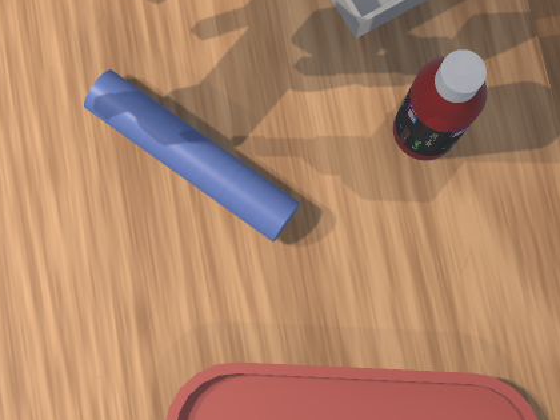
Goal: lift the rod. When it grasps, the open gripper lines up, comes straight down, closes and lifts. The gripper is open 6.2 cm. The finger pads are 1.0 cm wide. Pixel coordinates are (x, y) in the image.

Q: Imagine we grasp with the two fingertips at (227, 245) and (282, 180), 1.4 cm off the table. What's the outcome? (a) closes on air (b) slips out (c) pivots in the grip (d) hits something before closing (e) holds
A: e
